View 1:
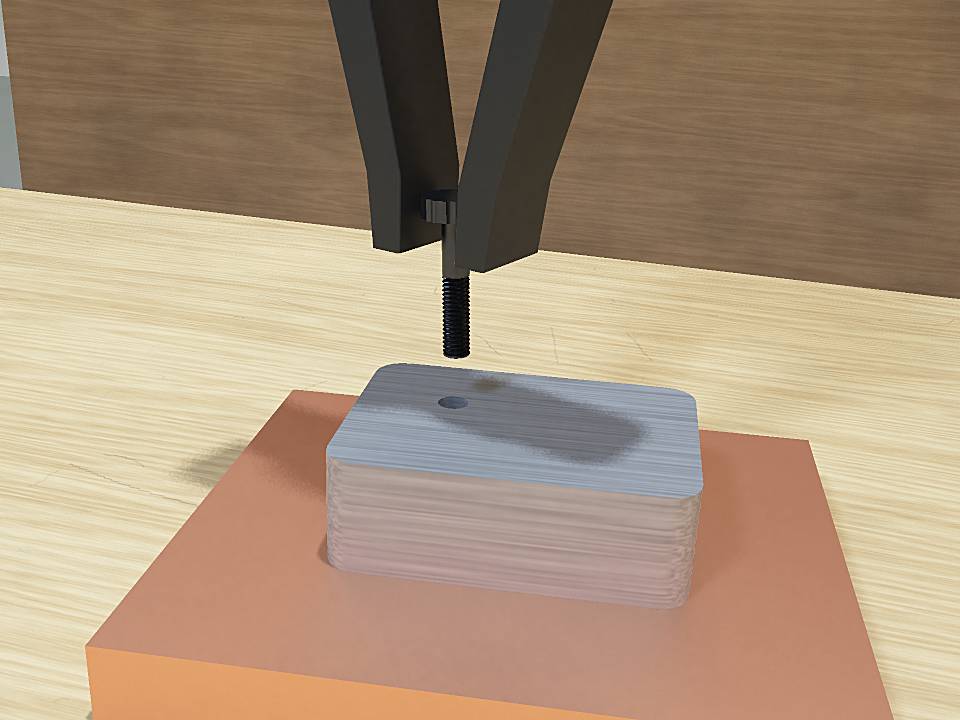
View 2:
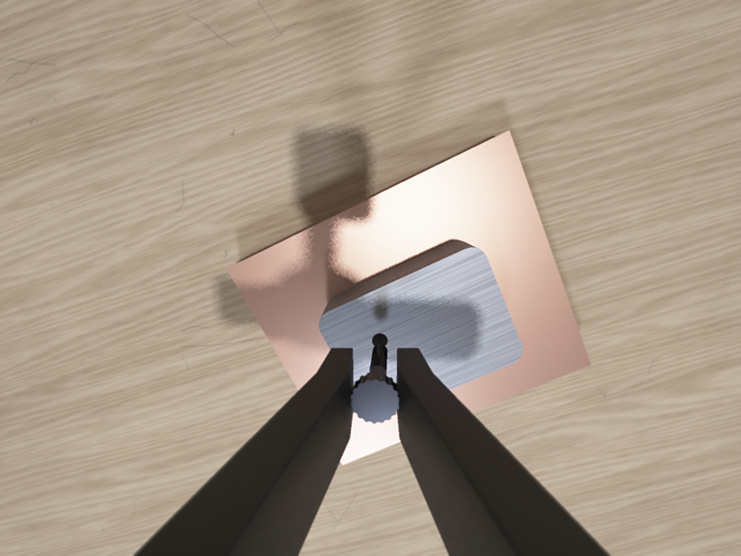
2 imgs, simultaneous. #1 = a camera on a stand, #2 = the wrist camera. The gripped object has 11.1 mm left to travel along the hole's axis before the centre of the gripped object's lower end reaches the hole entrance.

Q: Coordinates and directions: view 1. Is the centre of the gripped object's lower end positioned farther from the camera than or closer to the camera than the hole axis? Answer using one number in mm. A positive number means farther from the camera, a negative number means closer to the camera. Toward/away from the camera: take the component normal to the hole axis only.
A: 0.5

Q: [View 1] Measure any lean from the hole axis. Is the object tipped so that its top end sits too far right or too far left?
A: left

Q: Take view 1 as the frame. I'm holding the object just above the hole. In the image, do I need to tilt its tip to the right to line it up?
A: No

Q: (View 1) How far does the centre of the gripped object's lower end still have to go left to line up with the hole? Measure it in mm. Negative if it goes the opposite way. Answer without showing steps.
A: 0.3

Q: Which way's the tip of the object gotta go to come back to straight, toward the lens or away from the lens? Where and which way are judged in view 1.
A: Away

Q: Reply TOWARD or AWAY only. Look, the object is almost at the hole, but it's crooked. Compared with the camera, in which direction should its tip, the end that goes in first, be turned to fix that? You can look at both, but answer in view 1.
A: AWAY
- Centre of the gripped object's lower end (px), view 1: x=456, y=354
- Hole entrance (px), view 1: x=453, y=402
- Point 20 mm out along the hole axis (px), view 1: x=456, y=316
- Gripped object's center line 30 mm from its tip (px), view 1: x=455, y=217
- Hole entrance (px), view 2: x=379, y=340
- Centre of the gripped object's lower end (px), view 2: x=380, y=350
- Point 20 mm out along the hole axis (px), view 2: x=380, y=363
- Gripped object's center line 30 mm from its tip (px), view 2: x=375, y=393
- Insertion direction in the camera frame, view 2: [0.00, -0.25, 0.97]
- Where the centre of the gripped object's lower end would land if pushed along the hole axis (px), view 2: x=379, y=339
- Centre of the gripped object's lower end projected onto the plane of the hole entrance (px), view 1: x=454, y=401
